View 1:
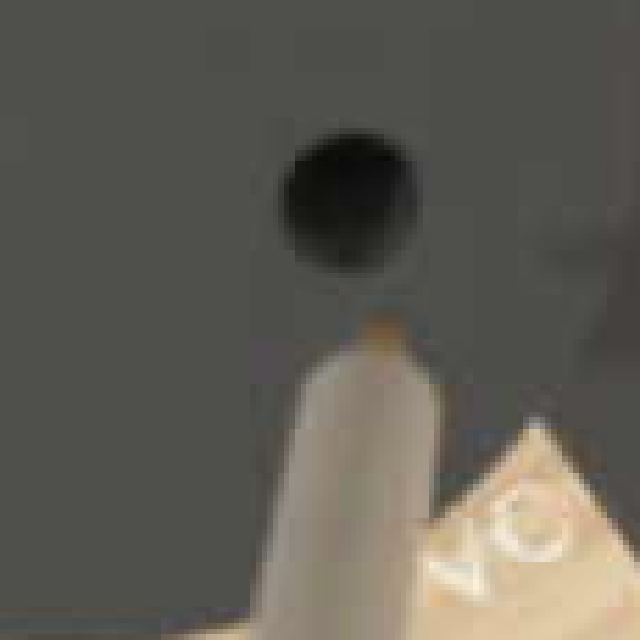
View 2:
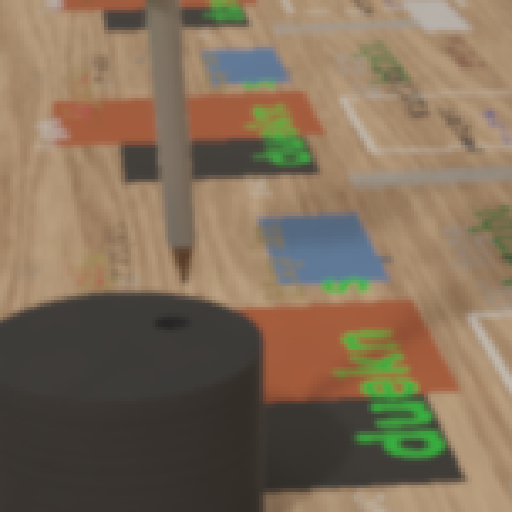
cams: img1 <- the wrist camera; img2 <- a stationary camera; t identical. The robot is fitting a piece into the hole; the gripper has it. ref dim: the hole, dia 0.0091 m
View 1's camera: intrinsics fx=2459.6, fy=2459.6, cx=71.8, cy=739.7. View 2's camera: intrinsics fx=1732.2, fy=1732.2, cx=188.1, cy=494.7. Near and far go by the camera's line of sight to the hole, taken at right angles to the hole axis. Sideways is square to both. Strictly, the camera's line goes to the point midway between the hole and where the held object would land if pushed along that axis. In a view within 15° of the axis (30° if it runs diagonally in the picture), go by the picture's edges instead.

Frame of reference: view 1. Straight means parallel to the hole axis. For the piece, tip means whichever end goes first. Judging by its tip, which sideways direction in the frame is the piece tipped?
Right
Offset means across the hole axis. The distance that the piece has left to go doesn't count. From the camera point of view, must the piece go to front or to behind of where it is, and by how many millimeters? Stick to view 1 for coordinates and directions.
To front, 3.9 mm
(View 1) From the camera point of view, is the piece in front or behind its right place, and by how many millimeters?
Behind, 3.9 mm
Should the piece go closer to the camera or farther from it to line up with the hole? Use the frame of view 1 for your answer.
Closer
